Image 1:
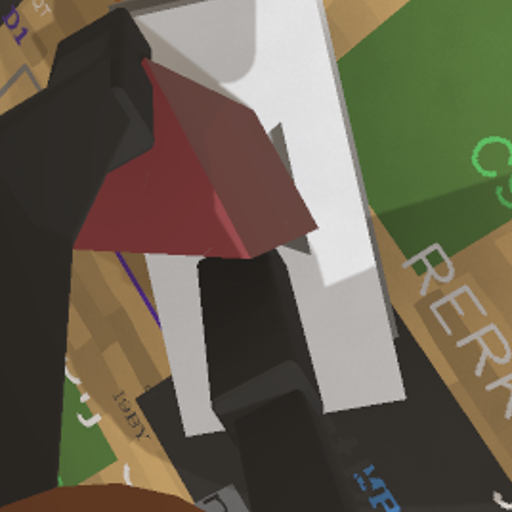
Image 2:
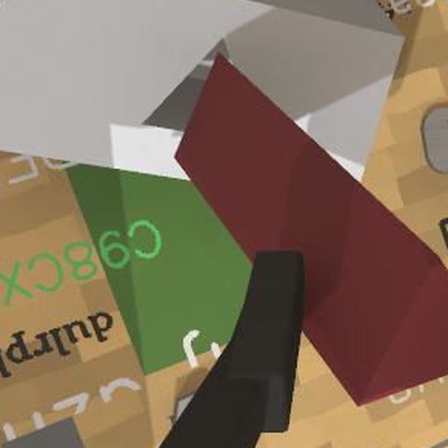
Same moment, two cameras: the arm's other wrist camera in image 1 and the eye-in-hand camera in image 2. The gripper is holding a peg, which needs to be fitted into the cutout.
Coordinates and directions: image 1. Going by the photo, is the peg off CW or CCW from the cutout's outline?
It's off 17.4° CCW.
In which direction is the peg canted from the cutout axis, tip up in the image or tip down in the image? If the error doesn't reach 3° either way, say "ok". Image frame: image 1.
down
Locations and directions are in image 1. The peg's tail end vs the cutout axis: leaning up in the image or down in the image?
up
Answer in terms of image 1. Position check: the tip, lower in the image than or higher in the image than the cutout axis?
higher
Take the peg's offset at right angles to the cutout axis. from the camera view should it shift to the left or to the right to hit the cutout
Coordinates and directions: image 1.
to the right
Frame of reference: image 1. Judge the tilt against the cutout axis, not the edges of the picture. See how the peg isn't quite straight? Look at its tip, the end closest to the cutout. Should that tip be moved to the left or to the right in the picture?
Left
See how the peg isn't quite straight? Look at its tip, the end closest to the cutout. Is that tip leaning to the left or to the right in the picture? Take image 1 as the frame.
Right
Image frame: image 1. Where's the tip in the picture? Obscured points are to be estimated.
(252, 186)
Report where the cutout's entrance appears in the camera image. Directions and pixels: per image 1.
(257, 196)
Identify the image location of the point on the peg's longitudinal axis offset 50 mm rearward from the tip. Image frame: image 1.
(216, 186)
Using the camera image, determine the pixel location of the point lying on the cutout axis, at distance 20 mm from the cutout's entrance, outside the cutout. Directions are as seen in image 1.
(255, 216)
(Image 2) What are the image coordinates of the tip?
(225, 115)
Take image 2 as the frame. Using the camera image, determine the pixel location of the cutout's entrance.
(209, 103)
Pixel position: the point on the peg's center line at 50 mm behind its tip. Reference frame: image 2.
(298, 194)
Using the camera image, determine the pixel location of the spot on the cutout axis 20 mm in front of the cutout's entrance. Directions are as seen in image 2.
(214, 133)
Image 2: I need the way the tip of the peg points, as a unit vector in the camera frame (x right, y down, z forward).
[-0.48, -0.48, 0.74]
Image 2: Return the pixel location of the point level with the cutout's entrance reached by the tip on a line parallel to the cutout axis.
(223, 105)
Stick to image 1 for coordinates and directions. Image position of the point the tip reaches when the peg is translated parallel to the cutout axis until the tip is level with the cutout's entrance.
(253, 180)
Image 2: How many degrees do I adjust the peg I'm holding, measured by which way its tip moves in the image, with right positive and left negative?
14.0°
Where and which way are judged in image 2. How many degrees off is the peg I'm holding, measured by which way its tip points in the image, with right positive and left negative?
-14.0°
